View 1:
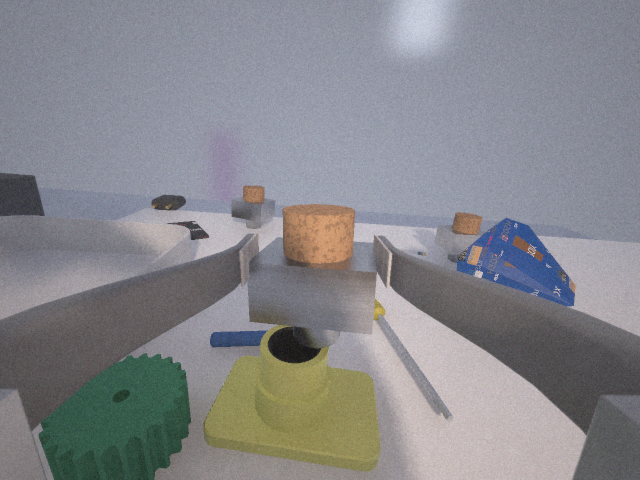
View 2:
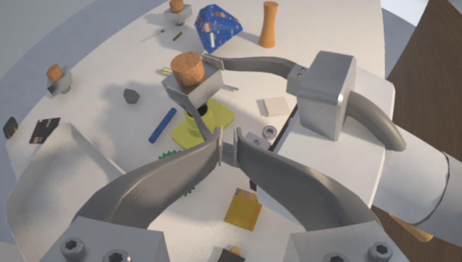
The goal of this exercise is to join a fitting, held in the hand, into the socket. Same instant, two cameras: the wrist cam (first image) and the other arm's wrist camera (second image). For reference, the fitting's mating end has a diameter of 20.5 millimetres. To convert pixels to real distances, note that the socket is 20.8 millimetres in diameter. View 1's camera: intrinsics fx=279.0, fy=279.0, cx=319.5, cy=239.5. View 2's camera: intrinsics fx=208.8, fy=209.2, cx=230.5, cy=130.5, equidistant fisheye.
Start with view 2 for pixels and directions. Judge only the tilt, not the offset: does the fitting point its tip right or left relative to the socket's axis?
Right
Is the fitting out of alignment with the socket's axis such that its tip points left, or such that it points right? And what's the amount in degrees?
Right, 6°
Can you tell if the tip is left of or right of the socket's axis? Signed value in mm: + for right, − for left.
4.2
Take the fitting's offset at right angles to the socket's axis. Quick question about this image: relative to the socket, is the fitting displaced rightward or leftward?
It's displaced rightward.
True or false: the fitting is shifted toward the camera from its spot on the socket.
False
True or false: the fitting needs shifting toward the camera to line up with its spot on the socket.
True
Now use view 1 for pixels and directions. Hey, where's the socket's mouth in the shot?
(294, 343)
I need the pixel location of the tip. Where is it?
(316, 334)
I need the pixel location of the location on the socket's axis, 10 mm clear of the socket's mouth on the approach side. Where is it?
(296, 323)
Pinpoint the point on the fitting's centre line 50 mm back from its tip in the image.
(318, 221)
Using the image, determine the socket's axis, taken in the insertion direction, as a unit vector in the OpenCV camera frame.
[-0.08, 0.94, 0.33]
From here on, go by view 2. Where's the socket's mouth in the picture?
(197, 109)
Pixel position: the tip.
(199, 100)
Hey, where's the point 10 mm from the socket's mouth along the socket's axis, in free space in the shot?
(195, 103)
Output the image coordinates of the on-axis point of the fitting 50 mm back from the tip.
(186, 65)
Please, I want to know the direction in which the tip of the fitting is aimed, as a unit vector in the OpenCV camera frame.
[0.12, 0.52, 0.84]
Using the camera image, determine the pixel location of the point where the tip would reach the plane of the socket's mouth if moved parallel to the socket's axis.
(199, 102)
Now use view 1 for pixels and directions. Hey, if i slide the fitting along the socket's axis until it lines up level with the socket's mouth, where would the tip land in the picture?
(316, 338)
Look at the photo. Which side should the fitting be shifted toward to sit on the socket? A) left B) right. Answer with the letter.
A
